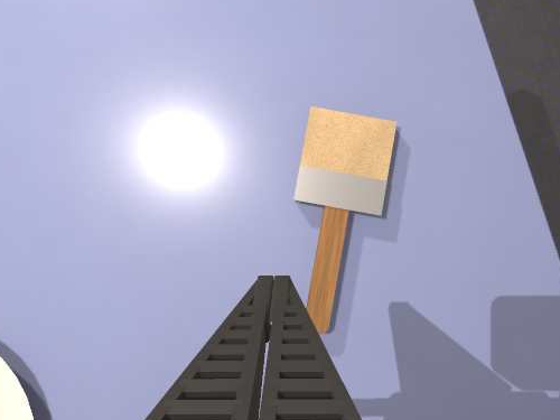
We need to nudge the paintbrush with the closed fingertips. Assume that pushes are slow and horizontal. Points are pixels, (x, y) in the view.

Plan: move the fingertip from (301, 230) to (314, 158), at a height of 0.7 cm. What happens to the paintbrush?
It slides, and turns clockwise by about 20° (seen from above).
